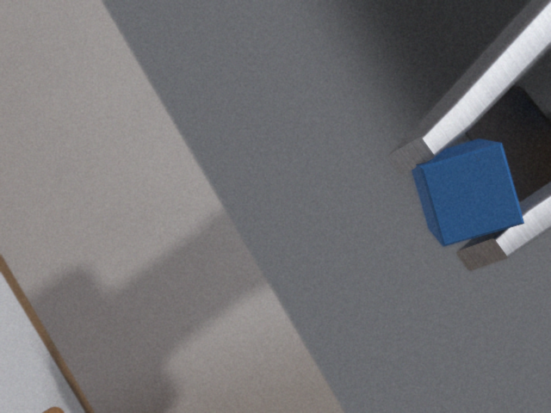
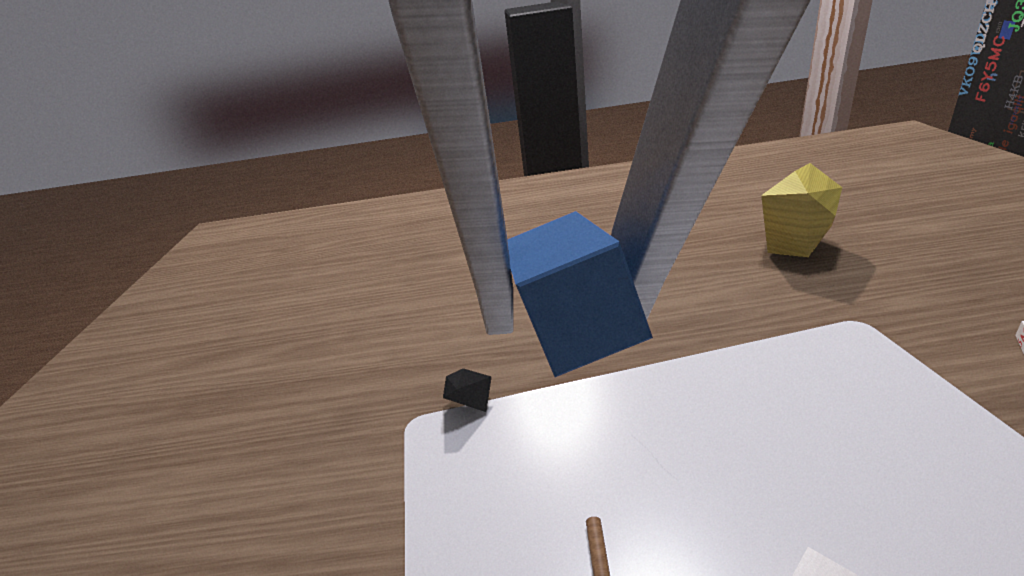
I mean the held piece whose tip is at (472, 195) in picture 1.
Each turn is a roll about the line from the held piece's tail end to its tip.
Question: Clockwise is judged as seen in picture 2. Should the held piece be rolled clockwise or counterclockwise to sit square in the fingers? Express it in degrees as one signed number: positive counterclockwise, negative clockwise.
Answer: -19
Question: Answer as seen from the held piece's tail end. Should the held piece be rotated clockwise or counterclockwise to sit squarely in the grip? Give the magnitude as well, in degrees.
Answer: Clockwise, 19°
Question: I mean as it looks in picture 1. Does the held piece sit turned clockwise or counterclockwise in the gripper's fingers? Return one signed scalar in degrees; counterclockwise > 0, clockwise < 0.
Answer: -19
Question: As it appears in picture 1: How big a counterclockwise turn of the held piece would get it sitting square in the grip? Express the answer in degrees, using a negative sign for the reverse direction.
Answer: 19
